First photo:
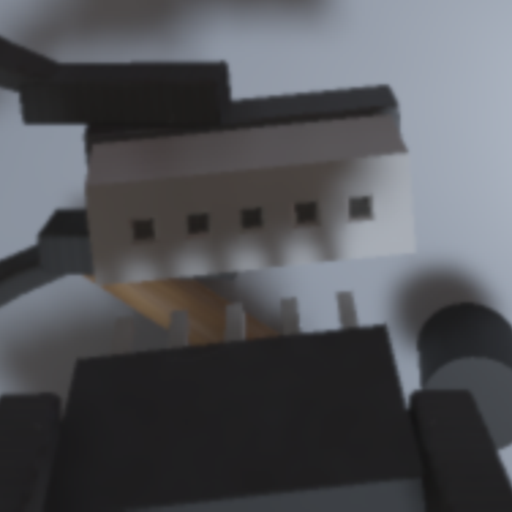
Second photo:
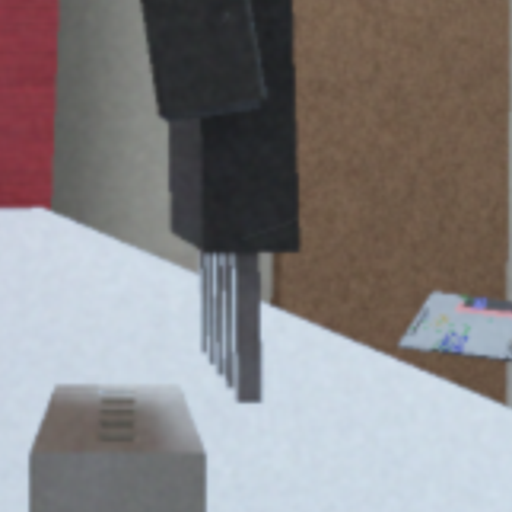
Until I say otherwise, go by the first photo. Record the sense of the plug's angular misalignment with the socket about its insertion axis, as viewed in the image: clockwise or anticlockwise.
anticlockwise
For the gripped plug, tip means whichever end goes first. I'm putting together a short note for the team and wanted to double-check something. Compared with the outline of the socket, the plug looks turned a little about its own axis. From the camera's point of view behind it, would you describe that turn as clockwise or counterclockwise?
Counterclockwise
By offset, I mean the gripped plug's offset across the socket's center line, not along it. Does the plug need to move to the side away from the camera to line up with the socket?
No
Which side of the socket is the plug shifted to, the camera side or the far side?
The far side, 12 mm.
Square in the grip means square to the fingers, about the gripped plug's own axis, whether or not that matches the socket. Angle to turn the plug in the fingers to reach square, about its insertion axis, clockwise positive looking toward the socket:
+7°
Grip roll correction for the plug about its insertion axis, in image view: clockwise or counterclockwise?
clockwise
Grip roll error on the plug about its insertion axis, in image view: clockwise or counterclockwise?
counterclockwise
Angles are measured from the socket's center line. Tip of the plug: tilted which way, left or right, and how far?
2° to the right
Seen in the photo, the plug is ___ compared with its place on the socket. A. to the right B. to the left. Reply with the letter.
B
